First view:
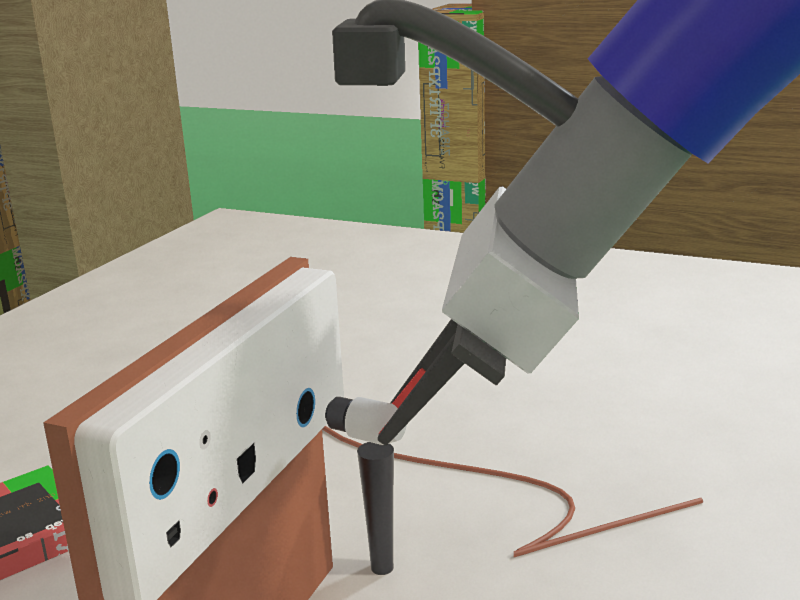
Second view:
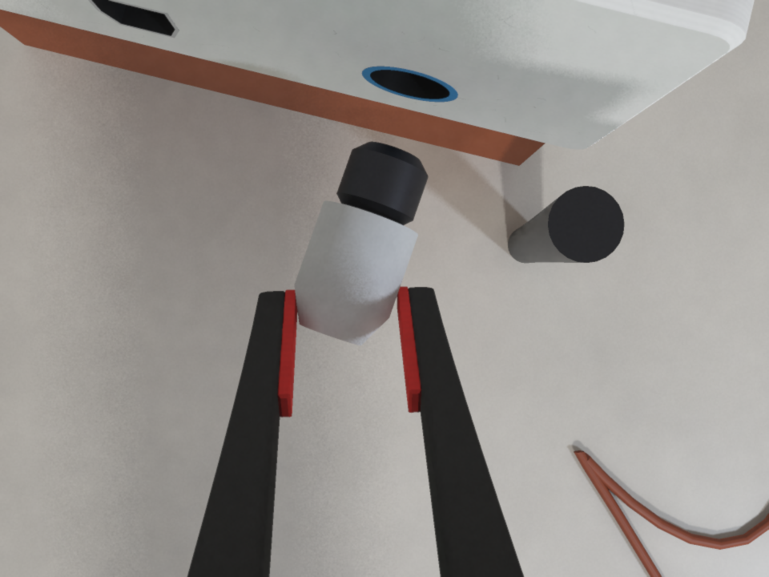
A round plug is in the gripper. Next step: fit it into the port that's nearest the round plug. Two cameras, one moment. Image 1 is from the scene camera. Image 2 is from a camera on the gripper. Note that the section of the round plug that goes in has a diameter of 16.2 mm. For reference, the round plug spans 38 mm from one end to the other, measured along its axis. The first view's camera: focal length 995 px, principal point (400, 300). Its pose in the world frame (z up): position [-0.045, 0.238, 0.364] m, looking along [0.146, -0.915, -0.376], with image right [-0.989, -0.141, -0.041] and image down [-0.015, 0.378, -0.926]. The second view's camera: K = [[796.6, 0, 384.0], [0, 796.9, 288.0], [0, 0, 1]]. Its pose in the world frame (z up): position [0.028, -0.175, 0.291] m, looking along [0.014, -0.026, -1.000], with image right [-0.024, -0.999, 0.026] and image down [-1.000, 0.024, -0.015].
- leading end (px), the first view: (331, 411)
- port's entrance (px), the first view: (305, 407)
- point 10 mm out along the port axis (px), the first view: (323, 410)
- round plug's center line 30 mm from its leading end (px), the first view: (384, 423)
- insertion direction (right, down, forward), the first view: [-0.92, -0.11, 0.38]
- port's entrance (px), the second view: (409, 84)
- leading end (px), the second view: (394, 152)
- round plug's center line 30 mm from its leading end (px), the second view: (344, 294)
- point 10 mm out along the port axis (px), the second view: (398, 133)
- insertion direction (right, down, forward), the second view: [0.23, -0.97, 0.02]
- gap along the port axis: 14.0 mm
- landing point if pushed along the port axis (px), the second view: (410, 84)
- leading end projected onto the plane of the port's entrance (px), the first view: (306, 407)
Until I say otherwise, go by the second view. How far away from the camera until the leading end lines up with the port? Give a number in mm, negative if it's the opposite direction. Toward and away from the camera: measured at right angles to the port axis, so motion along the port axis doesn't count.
+0.1
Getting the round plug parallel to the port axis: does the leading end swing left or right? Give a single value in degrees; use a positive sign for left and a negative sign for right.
+6
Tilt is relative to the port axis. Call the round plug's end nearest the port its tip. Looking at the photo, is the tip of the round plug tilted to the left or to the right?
To the right.
